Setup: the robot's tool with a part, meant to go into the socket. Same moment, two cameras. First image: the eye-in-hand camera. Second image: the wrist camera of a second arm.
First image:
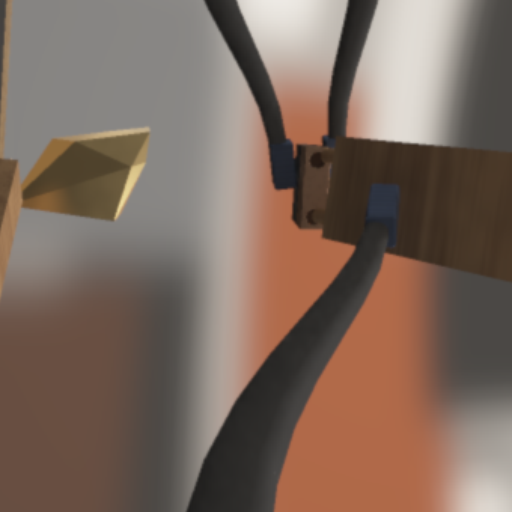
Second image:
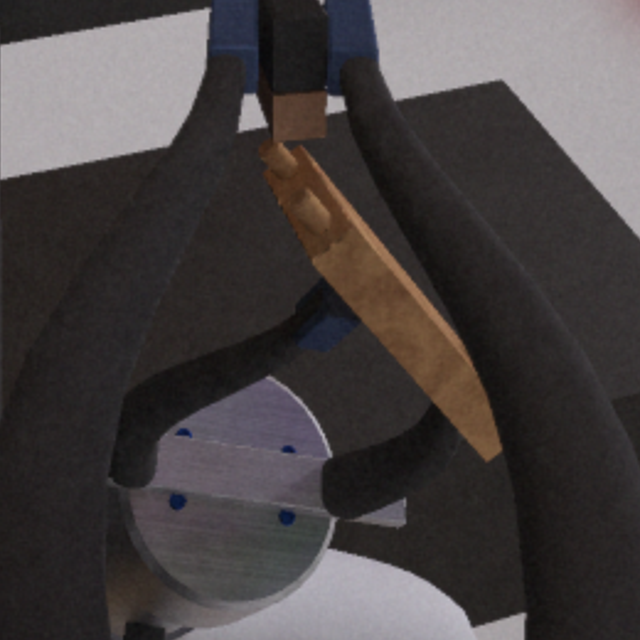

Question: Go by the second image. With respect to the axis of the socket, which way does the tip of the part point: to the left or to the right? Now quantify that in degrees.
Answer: left, 33 degrees

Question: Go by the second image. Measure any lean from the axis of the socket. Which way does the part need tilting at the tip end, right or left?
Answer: Right

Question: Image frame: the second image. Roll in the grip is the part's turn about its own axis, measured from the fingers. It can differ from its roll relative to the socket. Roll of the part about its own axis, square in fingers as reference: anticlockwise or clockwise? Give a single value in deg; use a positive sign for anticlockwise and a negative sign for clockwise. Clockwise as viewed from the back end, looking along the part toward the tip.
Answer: -12

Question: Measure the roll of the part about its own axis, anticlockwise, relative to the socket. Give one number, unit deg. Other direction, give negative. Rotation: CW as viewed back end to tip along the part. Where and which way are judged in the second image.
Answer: -6

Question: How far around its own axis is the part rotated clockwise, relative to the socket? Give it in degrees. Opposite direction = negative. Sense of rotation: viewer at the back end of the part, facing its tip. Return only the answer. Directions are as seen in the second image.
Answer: 6

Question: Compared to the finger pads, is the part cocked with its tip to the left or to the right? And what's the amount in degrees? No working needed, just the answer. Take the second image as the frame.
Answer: left, 54 degrees

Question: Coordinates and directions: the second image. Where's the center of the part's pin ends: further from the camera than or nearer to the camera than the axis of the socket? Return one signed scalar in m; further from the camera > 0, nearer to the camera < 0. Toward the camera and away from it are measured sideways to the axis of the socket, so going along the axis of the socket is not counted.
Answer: -0.0027

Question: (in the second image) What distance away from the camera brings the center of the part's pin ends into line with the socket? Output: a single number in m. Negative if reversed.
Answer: 0.0027

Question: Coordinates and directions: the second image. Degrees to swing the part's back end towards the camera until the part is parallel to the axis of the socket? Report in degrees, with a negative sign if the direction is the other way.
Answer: 8

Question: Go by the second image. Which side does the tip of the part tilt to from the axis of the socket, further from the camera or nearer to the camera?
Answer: nearer
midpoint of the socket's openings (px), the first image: (315, 188)
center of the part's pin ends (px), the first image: (321, 185)
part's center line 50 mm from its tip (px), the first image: (444, 205)
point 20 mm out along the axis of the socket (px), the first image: (326, 195)
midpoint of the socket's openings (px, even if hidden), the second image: (282, 100)
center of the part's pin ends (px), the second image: (281, 170)
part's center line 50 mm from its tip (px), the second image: (410, 323)
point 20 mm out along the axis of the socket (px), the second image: (282, 190)
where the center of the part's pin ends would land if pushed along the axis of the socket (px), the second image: (281, 107)
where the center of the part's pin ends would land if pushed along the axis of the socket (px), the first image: (314, 181)

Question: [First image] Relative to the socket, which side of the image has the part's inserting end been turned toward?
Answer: Left
